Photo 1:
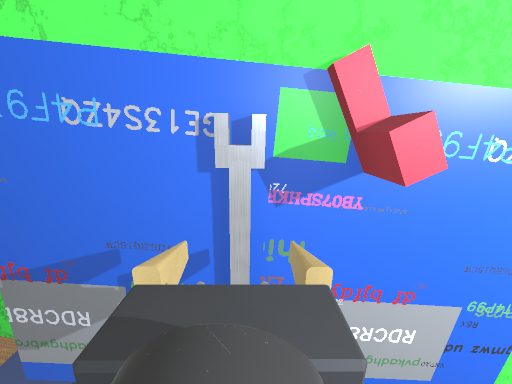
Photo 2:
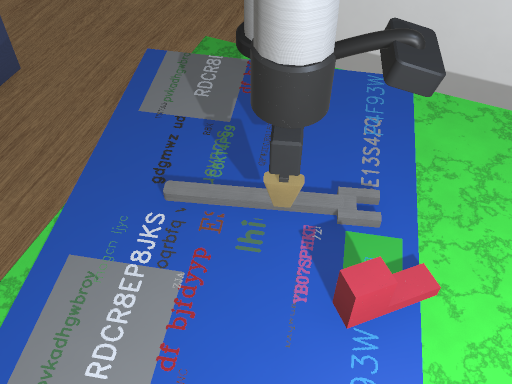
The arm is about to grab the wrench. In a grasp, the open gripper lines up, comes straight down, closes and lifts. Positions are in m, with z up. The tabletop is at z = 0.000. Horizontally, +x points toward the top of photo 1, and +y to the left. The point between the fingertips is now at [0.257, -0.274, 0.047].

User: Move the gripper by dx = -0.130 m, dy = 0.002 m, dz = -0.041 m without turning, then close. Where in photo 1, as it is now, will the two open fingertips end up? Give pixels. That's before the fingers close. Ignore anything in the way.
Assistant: [206, 331] and [277, 330]

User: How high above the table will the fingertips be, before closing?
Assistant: 0.007 m

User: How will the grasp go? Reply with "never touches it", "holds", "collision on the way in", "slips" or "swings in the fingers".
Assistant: swings in the fingers

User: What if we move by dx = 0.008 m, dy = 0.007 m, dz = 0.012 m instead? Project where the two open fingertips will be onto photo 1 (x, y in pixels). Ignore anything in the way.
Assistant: [171, 249] and [283, 249]

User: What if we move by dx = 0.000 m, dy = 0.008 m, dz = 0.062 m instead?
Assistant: [132, 317] and [294, 317]

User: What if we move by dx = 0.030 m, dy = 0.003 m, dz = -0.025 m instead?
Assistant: [189, 203] and [282, 203]

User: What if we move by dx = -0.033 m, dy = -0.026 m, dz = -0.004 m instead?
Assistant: [223, 281] and [317, 281]

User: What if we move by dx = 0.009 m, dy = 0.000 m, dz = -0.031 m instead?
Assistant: [197, 222] and [284, 223]

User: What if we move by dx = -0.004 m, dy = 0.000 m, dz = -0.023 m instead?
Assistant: [195, 239] and [285, 240]

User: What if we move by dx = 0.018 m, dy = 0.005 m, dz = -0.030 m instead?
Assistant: [190, 214] and [279, 214]
